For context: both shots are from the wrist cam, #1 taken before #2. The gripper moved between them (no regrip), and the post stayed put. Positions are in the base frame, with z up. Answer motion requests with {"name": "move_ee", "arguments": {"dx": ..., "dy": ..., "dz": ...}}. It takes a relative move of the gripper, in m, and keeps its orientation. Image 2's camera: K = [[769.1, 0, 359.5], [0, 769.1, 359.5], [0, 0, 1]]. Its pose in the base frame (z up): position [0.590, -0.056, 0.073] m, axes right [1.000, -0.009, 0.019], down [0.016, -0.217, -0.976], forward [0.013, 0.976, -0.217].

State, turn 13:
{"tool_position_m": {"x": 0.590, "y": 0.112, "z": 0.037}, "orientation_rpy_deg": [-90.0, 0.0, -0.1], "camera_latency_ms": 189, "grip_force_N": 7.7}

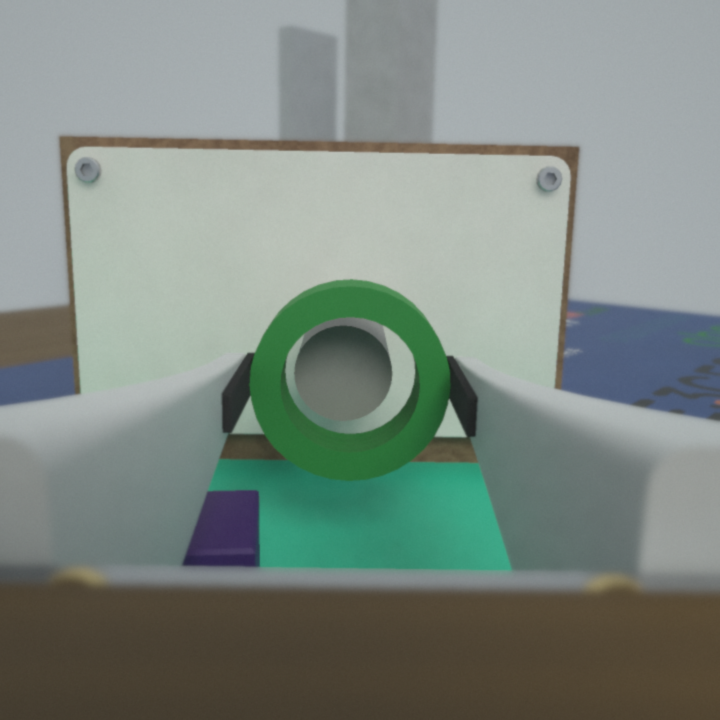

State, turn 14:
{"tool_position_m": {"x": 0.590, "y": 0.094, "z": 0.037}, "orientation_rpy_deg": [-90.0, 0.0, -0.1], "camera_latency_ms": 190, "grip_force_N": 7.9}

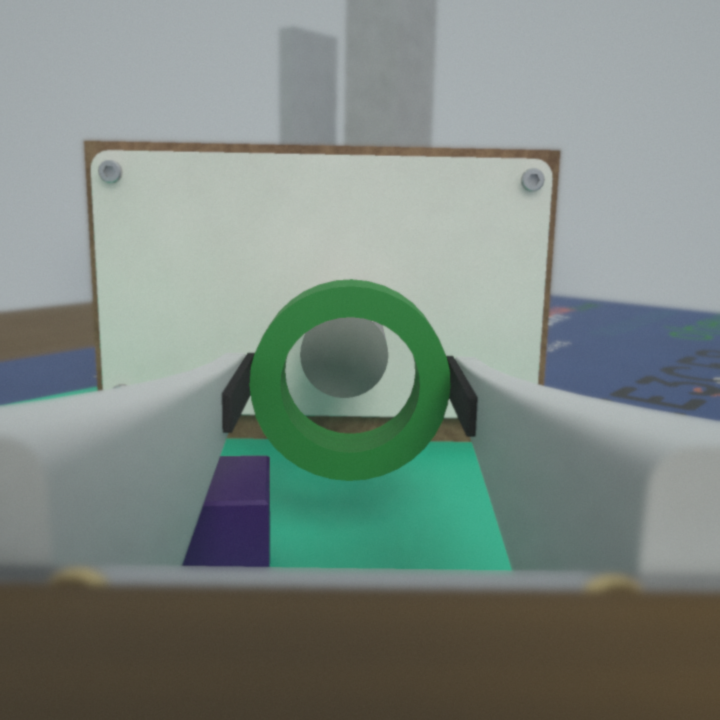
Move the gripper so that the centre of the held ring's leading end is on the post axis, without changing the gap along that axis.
{"name": "move_ee", "arguments": {"dx": -0.001, "dy": 0.000, "dz": 0.000}}

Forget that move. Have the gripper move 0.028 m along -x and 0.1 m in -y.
{"name": "move_ee", "arguments": {"dx": -0.028, "dy": -0.100, "dz": 0.000}}

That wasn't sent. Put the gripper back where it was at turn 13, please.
{"name": "move_ee", "arguments": {"dx": 0.000, "dy": 0.018, "dz": 0.000}}
